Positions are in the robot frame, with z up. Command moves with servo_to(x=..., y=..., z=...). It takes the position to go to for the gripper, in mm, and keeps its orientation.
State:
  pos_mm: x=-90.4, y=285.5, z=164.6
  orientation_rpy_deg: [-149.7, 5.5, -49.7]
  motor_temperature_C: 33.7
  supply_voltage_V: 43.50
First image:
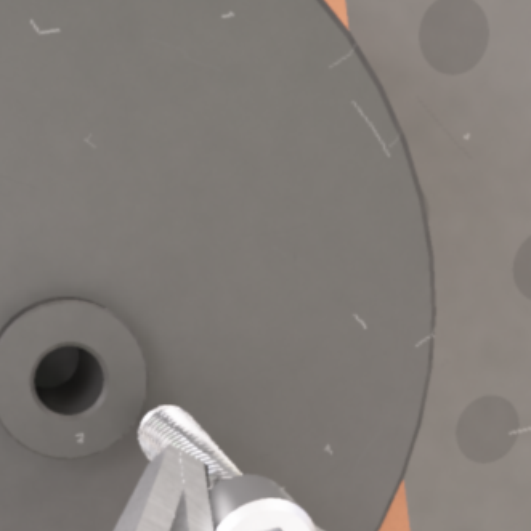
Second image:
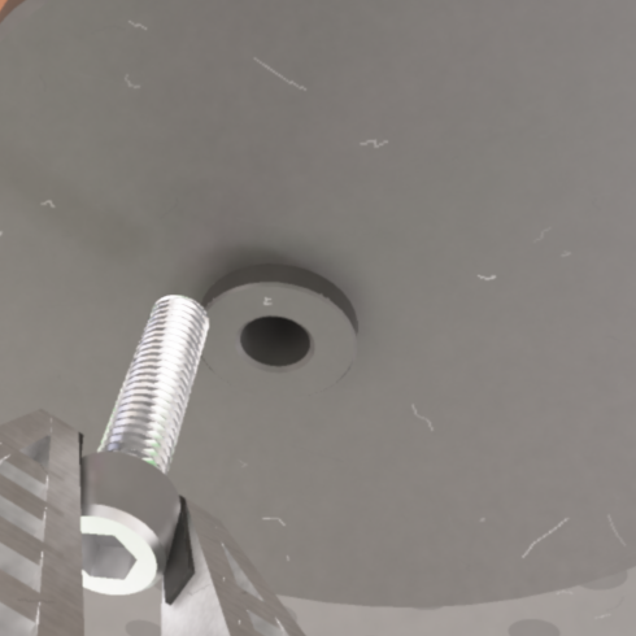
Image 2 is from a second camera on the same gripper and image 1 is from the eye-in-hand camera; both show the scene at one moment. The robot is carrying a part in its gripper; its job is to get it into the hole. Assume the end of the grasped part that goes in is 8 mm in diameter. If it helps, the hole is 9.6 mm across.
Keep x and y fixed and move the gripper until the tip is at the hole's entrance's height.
servo_to(x=-90.4, y=285.5, z=160.9)
